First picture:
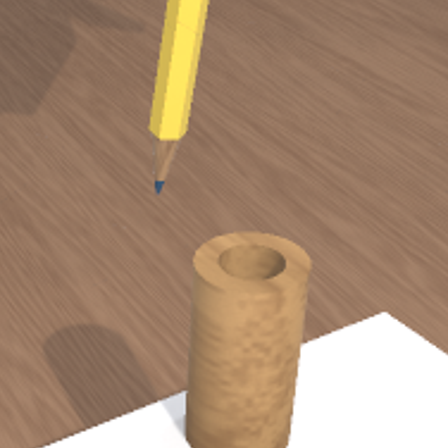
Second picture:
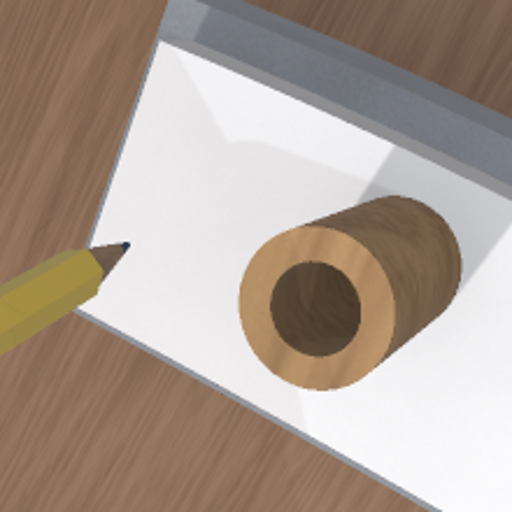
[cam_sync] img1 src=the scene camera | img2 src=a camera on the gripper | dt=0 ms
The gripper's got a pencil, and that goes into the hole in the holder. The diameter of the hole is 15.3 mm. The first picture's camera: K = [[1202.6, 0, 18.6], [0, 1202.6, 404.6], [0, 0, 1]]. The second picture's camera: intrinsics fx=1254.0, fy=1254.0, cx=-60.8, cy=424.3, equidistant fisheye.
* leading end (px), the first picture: (157, 193)
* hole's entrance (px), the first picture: (251, 261)
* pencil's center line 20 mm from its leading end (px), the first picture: (171, 107)
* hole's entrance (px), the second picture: (315, 309)
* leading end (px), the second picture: (128, 244)
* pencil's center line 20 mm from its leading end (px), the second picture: (61, 283)
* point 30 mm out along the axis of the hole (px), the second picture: (245, 348)
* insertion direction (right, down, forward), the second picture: [0.57, -0.26, 0.78]
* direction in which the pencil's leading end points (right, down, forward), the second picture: [0.56, -0.38, 0.74]
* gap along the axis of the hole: 23 mm
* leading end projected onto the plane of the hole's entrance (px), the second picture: (192, 225)
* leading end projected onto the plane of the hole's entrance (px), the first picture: (154, 287)

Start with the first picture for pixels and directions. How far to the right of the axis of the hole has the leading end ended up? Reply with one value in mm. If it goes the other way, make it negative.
-21

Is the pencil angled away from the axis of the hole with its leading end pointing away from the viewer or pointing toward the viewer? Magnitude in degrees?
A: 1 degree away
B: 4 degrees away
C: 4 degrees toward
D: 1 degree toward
B

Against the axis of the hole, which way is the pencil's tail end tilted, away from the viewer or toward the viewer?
toward

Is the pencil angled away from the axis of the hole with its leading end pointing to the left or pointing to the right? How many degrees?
6 degrees left

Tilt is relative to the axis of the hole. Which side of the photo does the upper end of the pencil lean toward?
The right.

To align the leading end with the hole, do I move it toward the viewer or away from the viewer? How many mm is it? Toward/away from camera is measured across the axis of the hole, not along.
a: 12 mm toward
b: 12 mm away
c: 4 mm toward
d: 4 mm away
b

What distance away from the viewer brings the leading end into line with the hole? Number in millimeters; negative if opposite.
12

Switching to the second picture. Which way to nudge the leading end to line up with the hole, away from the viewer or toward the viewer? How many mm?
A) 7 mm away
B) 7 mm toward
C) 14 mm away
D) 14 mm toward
D

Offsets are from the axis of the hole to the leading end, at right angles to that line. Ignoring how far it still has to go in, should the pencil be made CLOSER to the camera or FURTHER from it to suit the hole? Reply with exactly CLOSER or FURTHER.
CLOSER
